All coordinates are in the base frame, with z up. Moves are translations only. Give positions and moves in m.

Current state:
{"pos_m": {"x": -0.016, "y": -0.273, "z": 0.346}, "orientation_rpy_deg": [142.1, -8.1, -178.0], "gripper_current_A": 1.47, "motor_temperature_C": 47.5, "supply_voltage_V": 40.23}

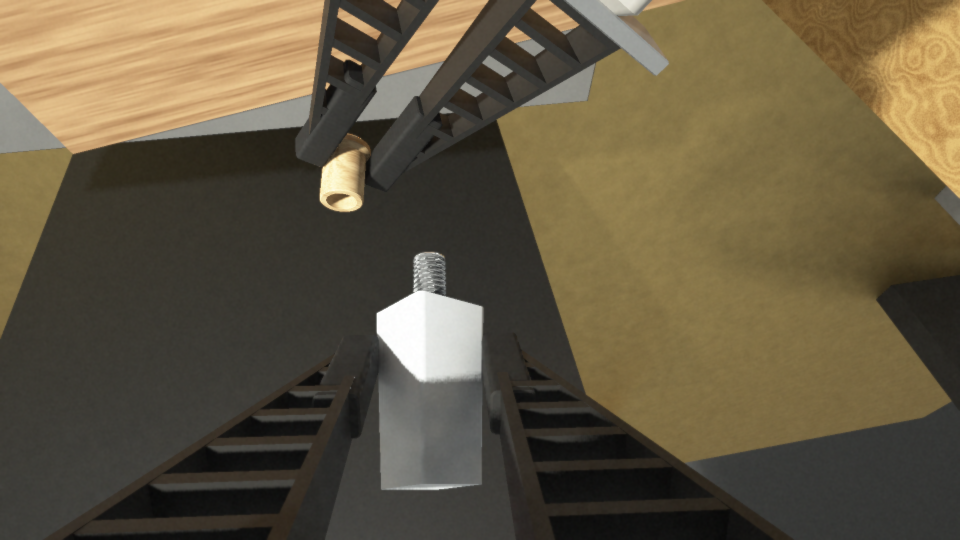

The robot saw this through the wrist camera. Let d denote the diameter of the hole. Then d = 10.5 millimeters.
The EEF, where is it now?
{"x": -0.016, "y": -0.273, "z": 0.346}
